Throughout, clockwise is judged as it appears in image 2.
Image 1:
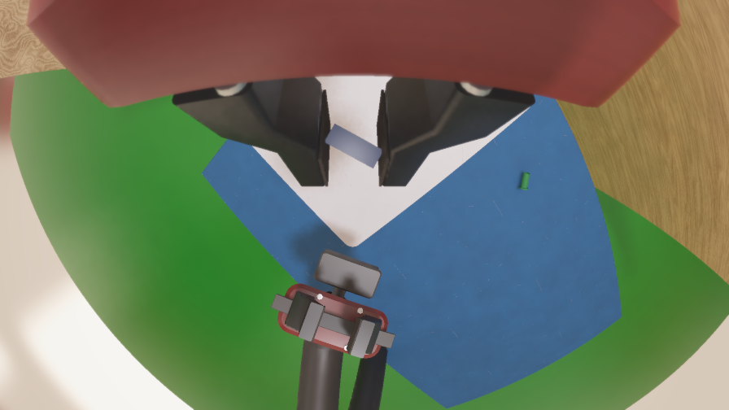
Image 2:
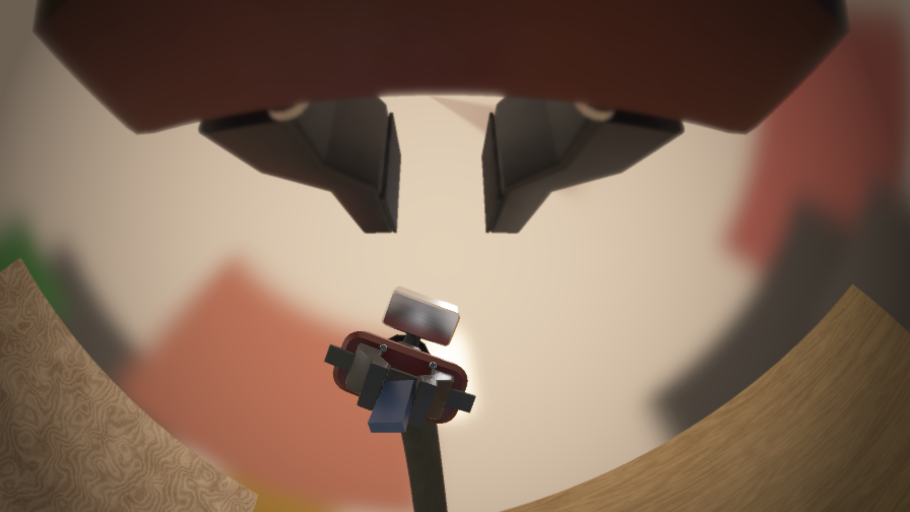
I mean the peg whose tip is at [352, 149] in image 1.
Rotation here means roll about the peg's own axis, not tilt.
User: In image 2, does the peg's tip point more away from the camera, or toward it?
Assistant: Toward

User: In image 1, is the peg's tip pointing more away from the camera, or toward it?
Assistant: Away

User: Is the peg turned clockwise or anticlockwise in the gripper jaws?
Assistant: Anticlockwise

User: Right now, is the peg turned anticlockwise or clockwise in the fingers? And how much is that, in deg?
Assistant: 29° anticlockwise
